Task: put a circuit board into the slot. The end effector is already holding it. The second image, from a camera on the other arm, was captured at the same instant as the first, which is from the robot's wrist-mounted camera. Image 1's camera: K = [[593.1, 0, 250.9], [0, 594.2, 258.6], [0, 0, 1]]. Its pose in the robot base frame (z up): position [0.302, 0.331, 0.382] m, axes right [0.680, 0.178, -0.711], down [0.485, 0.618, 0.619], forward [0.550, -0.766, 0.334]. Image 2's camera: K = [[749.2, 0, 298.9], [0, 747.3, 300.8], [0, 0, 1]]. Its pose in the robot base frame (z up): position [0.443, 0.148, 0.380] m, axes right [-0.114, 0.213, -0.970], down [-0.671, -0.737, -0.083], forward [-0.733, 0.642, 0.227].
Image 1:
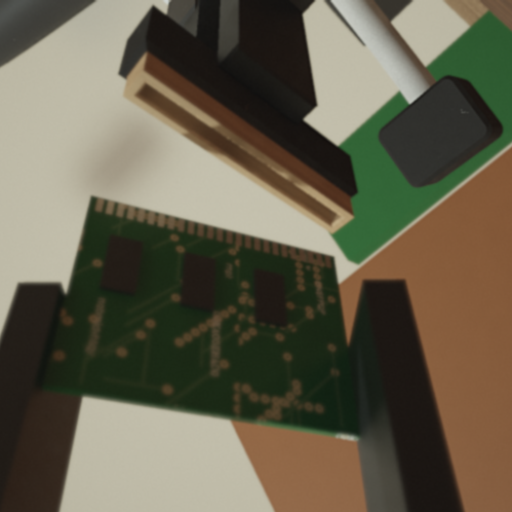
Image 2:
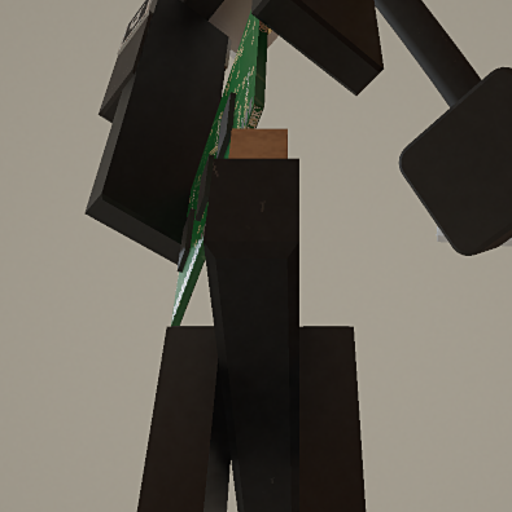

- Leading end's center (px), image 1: [218, 229]
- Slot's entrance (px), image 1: [249, 162]
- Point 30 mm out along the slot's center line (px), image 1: [251, 269]
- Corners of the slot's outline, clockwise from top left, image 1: [146, 84], [341, 217], [332, 225], [137, 95]
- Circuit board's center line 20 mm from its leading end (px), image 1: [215, 306]
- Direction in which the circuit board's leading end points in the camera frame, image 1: [-0.02, -0.74, 0.68]
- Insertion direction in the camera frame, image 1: [-0.01, -0.73, 0.68]
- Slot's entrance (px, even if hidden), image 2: [266, 285]
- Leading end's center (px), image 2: [210, 233]
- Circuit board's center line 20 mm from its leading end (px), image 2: [219, 160]
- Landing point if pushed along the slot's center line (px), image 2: [204, 287]
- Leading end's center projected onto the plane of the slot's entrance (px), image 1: [219, 189]

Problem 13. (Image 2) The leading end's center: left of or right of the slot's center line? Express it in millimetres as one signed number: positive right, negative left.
-9.6

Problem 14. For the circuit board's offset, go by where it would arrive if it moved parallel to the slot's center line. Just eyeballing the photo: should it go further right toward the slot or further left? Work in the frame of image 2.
It should go further right.

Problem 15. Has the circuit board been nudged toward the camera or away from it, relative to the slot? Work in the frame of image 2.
Away from it

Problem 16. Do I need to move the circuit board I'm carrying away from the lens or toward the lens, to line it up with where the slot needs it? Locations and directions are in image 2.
I need to move it toward the lens.

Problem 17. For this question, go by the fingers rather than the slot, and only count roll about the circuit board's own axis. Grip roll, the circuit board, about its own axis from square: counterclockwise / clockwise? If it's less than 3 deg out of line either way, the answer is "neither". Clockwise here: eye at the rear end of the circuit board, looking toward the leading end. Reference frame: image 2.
Clockwise

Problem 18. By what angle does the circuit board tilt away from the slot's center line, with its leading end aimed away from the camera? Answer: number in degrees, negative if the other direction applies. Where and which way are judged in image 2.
0

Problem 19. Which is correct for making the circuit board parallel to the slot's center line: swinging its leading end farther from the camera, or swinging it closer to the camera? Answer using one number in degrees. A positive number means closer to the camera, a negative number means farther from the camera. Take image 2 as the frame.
0

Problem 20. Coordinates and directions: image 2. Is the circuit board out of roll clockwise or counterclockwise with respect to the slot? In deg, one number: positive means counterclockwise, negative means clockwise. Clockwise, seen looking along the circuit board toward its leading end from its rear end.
20
